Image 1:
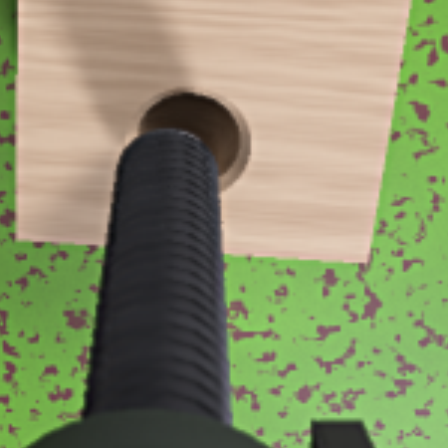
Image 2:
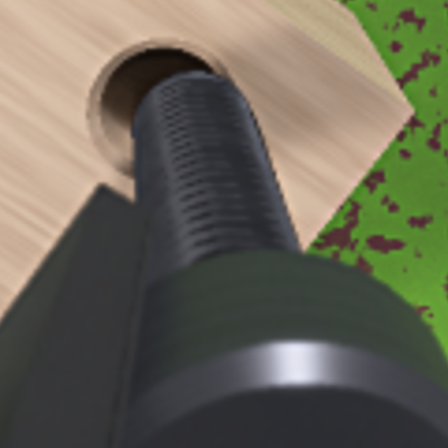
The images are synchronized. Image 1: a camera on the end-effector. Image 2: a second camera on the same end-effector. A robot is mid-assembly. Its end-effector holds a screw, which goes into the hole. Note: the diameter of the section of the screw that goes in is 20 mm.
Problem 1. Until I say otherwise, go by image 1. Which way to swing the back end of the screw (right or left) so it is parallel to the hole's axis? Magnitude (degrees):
0°

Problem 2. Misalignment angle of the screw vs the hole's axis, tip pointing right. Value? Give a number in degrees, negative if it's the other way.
0
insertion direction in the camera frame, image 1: [0.03, -0.36, 0.93]
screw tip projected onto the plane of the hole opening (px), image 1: (167, 155)
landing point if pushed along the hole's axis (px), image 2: (192, 114)

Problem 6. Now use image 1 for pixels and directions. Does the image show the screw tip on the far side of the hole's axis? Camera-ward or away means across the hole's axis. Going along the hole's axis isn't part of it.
yes
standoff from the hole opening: 6.9 mm
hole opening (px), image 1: (188, 145)
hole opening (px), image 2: (163, 112)
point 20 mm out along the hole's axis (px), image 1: (189, 195)
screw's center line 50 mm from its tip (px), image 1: (159, 348)
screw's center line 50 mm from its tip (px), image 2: (224, 281)

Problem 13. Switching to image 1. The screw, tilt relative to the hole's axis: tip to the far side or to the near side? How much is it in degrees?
near side, 2°

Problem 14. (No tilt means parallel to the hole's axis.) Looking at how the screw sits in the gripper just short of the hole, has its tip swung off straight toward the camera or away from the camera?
Its tip has swung 2° toward the camera.
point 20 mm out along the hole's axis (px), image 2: (166, 162)
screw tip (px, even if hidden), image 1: (166, 171)
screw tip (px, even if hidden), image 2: (194, 129)
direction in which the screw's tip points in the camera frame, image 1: [0.04, -0.40, 0.92]

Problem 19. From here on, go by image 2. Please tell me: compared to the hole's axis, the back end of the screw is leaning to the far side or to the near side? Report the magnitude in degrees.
near side, 1°
